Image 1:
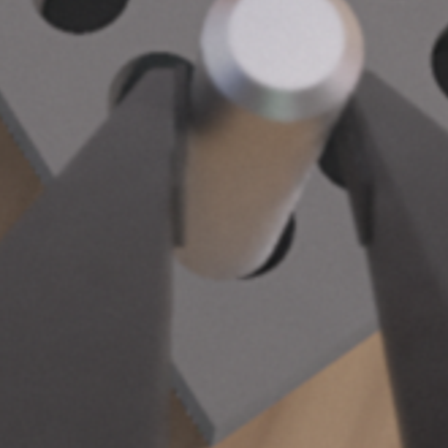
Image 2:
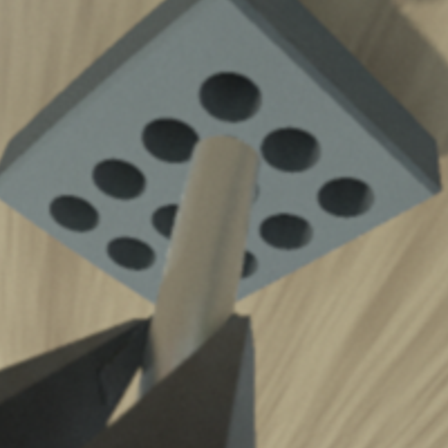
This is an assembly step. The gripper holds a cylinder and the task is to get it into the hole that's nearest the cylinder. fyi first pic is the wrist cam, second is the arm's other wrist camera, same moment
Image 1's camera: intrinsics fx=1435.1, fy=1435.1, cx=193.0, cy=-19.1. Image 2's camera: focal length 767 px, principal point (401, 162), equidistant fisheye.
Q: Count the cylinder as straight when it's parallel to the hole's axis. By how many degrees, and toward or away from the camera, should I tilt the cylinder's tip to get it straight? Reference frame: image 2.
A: 8 degrees, away from the camera.
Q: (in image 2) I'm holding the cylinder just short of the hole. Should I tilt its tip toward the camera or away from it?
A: Away from the camera.
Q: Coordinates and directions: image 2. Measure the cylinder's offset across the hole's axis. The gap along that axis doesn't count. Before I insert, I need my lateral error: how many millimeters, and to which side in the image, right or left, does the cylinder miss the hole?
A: 1.6 mm, right
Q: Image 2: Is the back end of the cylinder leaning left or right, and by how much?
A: Left, 2°
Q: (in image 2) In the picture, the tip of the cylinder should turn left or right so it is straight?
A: left
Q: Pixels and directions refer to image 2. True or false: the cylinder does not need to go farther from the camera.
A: False
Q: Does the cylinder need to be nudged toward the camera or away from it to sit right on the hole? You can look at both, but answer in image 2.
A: Away from it
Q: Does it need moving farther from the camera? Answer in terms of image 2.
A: Yes.
